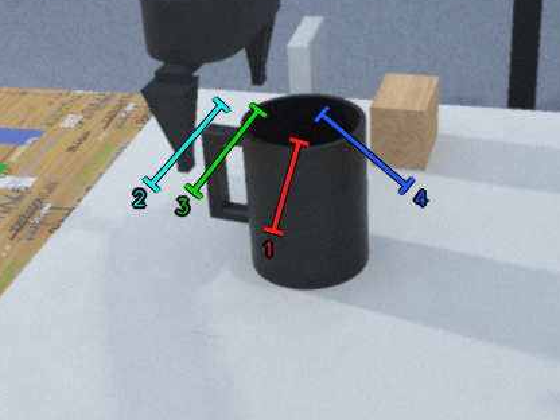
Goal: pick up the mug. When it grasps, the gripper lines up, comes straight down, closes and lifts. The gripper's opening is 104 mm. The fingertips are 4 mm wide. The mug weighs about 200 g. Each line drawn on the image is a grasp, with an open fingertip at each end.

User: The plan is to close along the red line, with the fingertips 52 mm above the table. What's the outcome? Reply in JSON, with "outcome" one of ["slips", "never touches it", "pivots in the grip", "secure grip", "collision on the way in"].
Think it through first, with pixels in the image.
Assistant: Open fingertips: [273, 230] and [299, 141]
Way in: clear.
The fingers overlap it by 41 mm from their tips.
Width at the pads: 68 mm
Once gripped, the pads press on it about 5° from head-on.
Weight: about 200 g
Center of mass: [297, 197], 6 mm horizontally from the middle of where it's gripped
The pads can hold that.
Answer: {"outcome": "secure grip"}
